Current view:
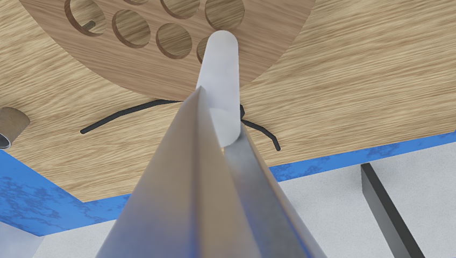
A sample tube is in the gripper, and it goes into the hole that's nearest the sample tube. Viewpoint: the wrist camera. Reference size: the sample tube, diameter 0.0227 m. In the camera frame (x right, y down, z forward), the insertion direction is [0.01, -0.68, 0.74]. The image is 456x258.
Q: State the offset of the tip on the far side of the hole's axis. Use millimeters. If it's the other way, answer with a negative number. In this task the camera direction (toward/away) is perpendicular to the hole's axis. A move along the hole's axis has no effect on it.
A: -7
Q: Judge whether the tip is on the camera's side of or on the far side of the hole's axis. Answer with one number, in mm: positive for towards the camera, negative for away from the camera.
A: +7
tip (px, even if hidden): (222, 45)
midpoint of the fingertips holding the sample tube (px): (215, 113)
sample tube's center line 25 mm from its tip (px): (221, 60)
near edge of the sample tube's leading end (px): (224, 31)
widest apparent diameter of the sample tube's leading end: 28 px
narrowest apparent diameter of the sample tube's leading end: 27 px
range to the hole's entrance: 17.5 cm
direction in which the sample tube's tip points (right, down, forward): [0.02, -0.67, 0.74]
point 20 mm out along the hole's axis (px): (212, 65)
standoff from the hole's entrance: 0 mm
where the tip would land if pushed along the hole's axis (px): (222, 45)
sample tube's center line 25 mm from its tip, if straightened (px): (221, 60)
